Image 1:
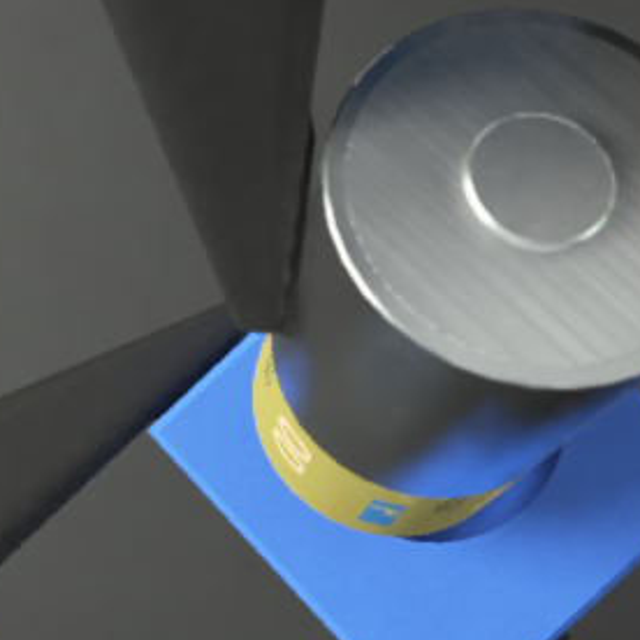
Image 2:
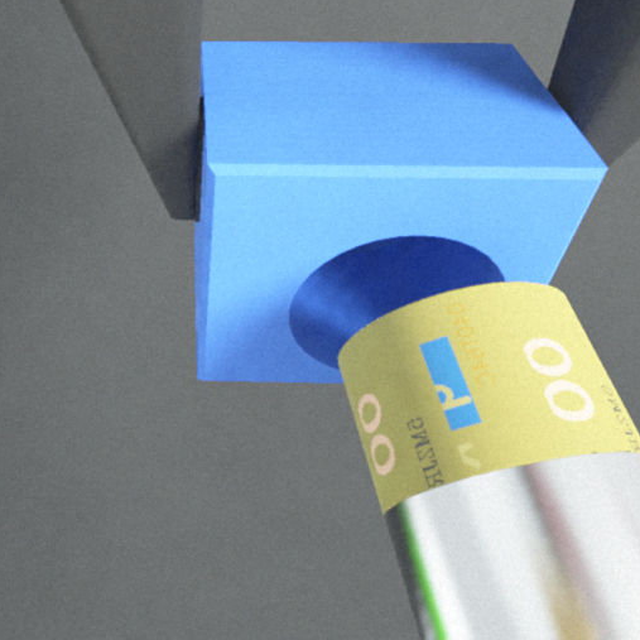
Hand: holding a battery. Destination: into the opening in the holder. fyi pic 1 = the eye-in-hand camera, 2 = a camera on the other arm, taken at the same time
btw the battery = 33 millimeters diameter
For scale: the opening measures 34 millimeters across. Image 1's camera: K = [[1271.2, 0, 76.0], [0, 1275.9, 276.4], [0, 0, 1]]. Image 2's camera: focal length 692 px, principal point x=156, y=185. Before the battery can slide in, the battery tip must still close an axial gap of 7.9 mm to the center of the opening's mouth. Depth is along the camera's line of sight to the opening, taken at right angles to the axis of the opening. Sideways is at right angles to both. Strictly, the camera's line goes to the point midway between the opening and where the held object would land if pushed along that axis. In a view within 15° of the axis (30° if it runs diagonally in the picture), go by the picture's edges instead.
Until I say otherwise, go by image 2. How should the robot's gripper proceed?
Tilt the battery's back end 2.3 degrees to the left and 16.5 degrees toward the viewer, pivoting on its tip. Move the battery 6.3 mm to the left and 1.8 mm away from the viewer. Then guide it straight in.
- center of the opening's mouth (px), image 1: x=430, y=408
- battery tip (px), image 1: x=386, y=402
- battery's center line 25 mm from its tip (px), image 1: x=432, y=335
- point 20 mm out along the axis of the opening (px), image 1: x=459, y=409
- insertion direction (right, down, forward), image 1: [0.11, 0.10, 0.99]
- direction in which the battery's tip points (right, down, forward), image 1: [0.03, 0.37, 0.93]
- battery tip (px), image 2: x=447, y=334
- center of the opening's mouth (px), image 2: x=395, y=311
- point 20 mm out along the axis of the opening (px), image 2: x=429, y=423
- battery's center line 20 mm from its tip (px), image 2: x=505, y=476
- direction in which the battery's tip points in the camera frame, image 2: [-0.13, -0.80, 0.59]
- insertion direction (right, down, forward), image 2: [0.03, -0.63, 0.77]
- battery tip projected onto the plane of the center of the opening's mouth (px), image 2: x=433, y=294
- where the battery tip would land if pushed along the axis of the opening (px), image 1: x=378, y=402

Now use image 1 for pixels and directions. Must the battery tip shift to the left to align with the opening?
no

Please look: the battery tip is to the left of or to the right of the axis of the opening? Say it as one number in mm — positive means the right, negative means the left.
-6.5
